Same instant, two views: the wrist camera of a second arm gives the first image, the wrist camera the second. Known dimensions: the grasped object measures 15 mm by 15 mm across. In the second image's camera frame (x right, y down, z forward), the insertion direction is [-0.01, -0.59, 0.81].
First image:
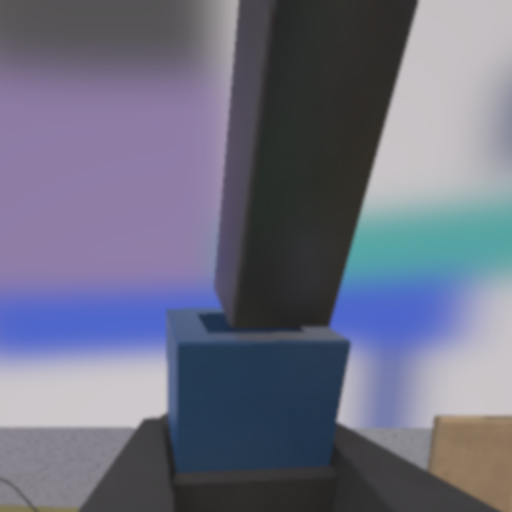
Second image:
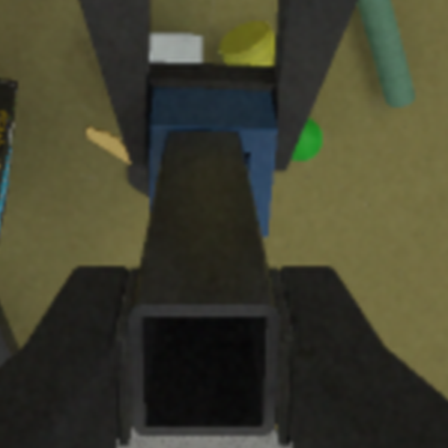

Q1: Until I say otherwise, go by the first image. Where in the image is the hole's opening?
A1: [247, 322]

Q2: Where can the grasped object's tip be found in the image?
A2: [268, 305]

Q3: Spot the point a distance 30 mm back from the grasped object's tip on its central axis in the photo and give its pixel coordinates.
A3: [315, 35]

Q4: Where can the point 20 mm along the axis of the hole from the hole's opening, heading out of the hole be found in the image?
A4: [257, 179]

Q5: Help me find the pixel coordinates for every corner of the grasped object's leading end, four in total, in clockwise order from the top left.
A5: [212, 285], [301, 285], [332, 327], [230, 328]

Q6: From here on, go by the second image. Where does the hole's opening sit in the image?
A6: [211, 183]

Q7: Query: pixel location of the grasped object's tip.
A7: [203, 167]

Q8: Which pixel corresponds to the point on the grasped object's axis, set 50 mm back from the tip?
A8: [203, 241]

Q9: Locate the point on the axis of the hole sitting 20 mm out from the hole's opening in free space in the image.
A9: [213, 232]

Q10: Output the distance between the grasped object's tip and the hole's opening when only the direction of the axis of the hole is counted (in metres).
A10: 0.004 m

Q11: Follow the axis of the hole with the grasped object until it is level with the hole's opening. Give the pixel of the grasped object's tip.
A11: [203, 159]

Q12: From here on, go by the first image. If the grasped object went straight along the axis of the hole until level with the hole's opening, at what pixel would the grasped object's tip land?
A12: [266, 329]

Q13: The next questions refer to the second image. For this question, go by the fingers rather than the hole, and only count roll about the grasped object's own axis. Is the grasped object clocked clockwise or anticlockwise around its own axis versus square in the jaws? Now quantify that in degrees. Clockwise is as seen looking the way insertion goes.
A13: 0°

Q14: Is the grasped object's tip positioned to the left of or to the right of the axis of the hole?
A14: Left

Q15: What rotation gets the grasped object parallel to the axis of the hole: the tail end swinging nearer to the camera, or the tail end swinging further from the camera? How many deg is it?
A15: Further, 14°

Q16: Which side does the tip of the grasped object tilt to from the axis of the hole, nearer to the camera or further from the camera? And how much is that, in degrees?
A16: Further, 14°

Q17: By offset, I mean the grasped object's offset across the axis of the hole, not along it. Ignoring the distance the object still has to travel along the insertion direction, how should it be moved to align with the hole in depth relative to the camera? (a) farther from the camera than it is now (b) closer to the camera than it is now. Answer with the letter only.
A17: a
